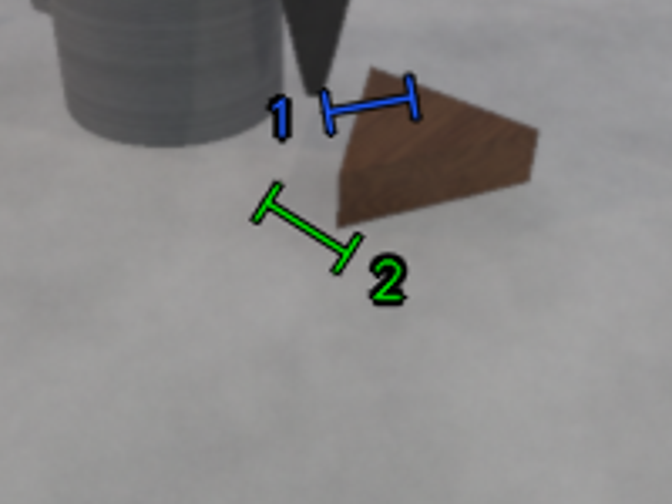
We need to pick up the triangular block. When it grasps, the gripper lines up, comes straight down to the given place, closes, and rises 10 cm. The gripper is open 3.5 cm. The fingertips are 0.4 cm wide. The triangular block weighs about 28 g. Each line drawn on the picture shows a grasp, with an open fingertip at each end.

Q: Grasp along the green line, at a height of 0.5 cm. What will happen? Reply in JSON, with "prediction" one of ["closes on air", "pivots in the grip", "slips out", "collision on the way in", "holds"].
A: {"prediction": "closes on air"}
